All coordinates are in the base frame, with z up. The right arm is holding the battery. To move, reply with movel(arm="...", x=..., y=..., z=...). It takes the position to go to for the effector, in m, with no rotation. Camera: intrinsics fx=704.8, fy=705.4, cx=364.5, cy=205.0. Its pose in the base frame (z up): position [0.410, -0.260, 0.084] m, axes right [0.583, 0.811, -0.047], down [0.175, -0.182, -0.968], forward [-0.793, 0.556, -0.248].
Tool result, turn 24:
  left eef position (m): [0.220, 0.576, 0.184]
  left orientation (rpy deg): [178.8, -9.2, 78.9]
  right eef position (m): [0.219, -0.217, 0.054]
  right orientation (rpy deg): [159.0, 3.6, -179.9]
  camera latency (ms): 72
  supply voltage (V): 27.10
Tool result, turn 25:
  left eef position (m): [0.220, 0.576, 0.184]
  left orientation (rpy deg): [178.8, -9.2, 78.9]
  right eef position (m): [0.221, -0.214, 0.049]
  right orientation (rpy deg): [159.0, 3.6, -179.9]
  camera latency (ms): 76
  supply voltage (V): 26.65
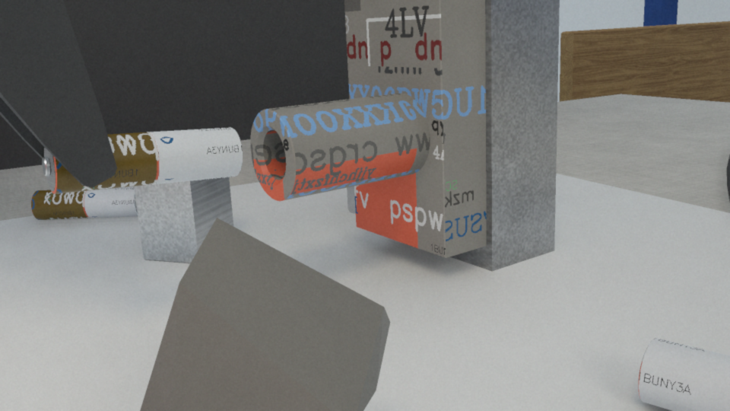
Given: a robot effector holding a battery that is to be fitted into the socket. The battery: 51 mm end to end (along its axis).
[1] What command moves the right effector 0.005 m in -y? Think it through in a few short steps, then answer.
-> Now at [0.221, -0.214, 0.049]
Move by [0.000, -0.005, 0.000]
x: 0.221 + 0.000 = 0.221
y: -0.214 - 0.005 = -0.219
z: 0.049 + 0.000 = 0.049
Answer: movel(arm="right", x=0.221, y=-0.219, z=0.049)
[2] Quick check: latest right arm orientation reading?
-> [159.0, 3.6, -179.9]
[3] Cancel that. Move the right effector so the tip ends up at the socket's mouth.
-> movel(arm="right", x=0.225, y=-0.204, z=0.047)
